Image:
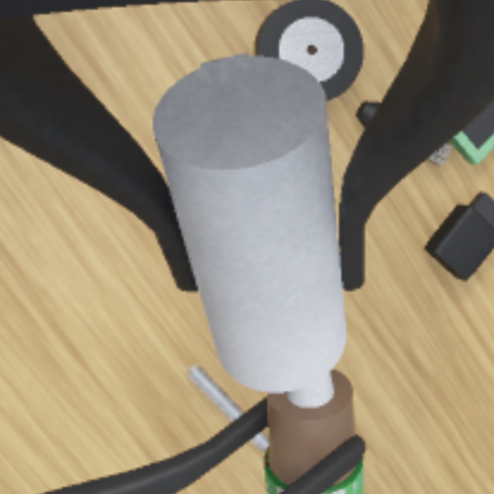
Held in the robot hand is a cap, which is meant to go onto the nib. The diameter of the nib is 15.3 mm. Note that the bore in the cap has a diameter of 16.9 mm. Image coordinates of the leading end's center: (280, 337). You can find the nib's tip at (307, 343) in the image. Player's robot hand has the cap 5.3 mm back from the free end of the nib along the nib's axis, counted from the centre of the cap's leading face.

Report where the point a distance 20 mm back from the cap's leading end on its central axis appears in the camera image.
(264, 248)
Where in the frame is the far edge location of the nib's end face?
(307, 334)
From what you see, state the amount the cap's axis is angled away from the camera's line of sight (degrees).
36
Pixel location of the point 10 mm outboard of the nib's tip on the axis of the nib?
(305, 289)
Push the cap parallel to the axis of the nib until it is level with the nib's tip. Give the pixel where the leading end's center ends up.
(282, 366)
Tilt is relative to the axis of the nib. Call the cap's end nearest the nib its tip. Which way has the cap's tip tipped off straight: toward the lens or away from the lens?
Away from the lens, by 17°.
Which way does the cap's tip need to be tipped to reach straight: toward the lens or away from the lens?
Toward the lens, by 17°.
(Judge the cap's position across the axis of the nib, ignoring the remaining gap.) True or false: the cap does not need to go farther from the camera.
False
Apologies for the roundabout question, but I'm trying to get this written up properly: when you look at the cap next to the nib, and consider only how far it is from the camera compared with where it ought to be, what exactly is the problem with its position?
It's too close to the camera
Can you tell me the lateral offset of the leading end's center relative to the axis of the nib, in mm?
6.6
